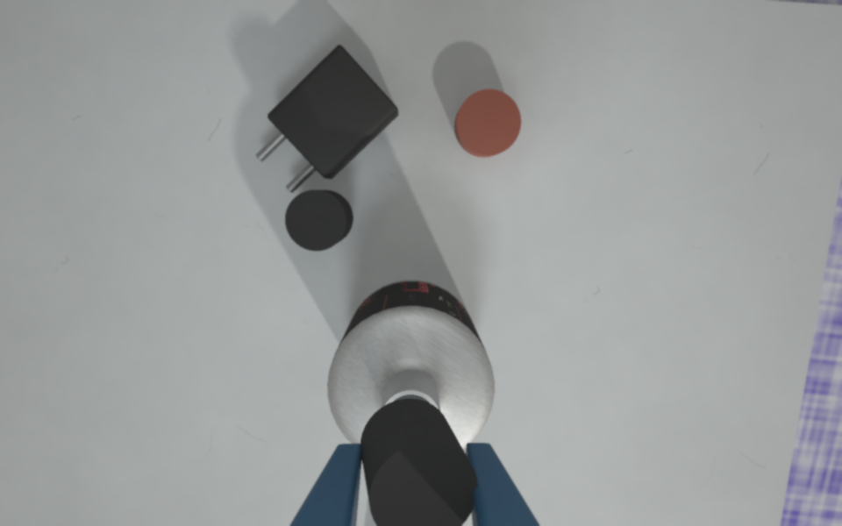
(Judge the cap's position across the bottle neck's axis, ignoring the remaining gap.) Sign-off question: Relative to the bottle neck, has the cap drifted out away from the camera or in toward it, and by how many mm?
In toward the camera, 3 mm

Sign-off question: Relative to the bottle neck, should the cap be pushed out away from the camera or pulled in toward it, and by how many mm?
Out away from the camera, 3 mm

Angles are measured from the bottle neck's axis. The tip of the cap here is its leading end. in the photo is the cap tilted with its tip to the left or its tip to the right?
left

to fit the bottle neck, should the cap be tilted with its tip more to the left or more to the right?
right

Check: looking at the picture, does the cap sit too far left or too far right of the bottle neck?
Too far left

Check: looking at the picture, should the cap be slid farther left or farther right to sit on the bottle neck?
Farther right

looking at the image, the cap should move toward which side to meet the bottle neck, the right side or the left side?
the right side
